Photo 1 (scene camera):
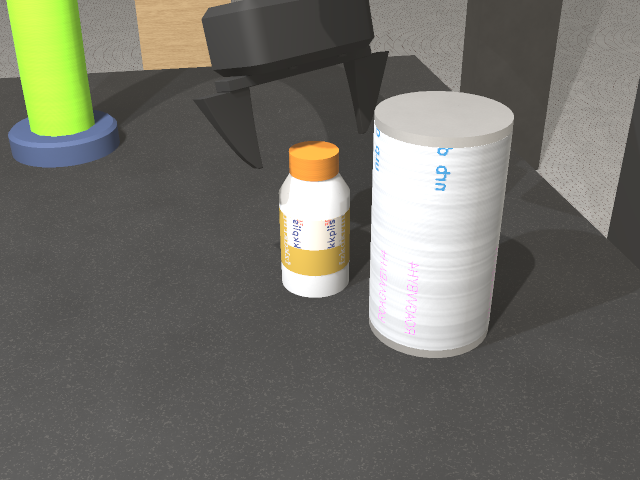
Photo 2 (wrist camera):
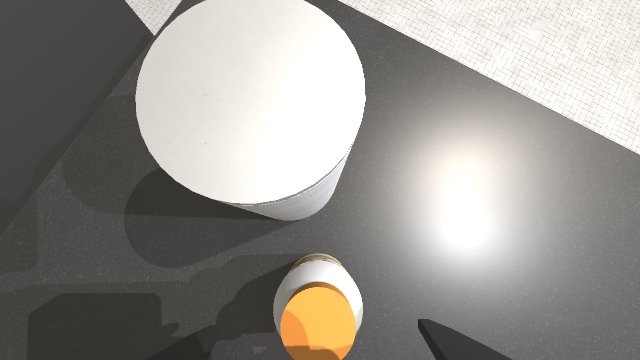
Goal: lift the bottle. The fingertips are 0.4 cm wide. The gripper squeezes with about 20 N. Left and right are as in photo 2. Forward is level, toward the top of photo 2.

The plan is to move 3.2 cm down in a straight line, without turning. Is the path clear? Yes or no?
Yes
